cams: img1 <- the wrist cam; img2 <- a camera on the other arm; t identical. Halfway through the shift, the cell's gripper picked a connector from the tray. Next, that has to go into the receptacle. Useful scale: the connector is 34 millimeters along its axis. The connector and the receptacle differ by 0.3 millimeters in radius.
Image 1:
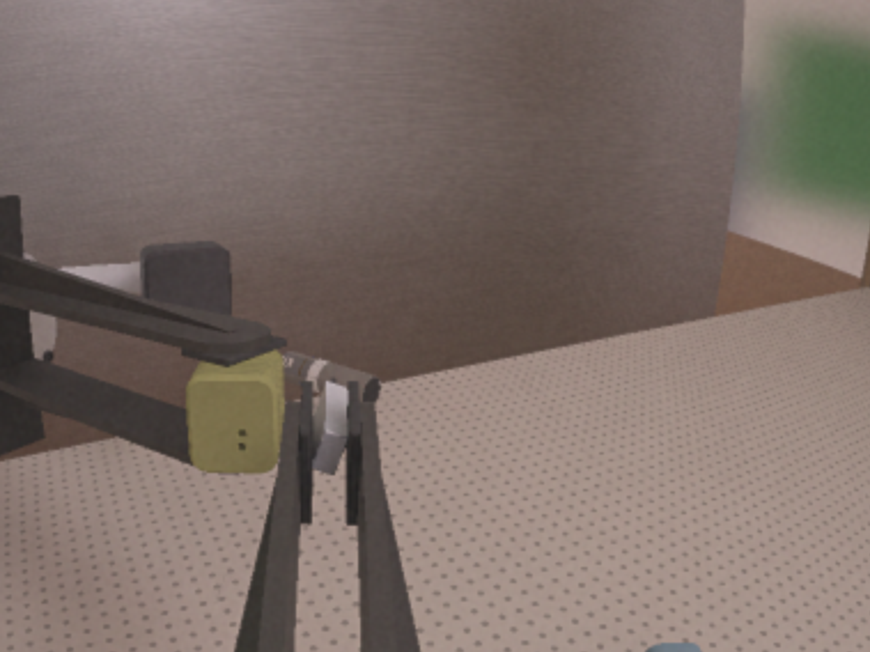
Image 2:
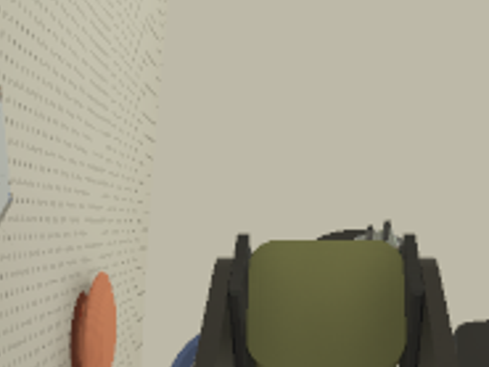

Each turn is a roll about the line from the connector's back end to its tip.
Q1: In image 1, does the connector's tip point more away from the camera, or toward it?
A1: away

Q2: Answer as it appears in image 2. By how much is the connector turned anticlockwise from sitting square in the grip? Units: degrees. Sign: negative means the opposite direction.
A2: +19

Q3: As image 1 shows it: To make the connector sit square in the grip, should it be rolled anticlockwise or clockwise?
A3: anticlockwise

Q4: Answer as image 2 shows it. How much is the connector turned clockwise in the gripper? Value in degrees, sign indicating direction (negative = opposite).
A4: -19

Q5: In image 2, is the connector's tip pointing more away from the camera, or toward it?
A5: toward
